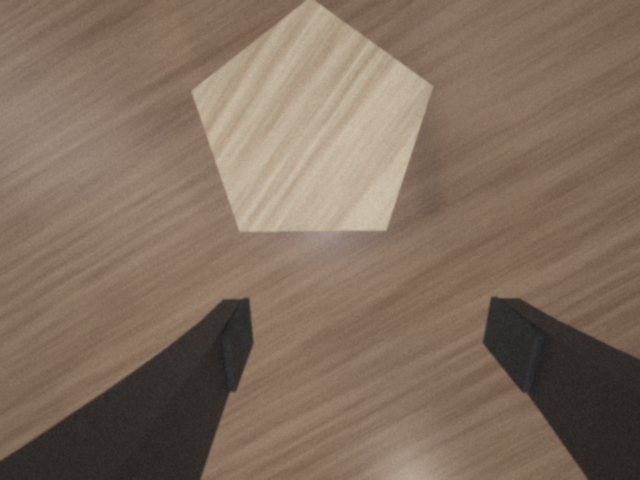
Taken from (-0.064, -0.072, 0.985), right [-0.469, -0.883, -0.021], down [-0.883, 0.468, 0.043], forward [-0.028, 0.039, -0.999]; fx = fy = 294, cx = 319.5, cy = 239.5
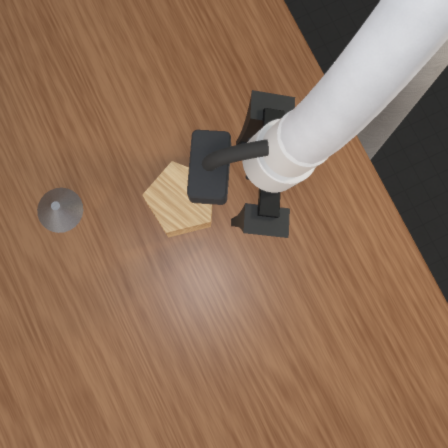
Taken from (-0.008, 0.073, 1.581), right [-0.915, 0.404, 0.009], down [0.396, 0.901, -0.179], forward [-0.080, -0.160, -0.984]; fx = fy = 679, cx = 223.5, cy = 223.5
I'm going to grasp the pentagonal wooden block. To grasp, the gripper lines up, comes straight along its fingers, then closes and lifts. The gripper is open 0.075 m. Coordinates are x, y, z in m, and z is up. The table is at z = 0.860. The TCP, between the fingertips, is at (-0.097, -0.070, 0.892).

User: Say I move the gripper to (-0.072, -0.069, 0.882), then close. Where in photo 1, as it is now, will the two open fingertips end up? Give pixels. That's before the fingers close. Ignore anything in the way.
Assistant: (222, 252) and (434, 250)

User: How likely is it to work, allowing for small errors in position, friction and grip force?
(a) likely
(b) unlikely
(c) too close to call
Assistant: b
